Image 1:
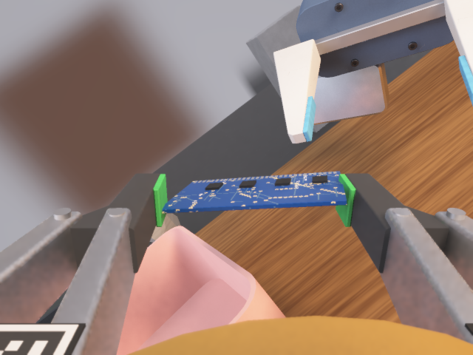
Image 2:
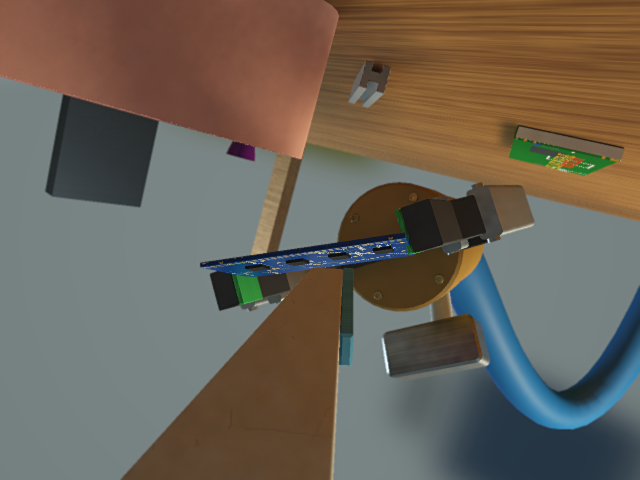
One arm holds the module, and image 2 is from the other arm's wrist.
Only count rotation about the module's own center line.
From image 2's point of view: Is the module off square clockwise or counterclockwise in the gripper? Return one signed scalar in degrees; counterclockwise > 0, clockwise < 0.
-7
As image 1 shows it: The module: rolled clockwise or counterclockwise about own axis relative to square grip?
counterclockwise
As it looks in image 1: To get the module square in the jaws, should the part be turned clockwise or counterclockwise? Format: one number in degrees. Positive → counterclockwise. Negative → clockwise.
-7
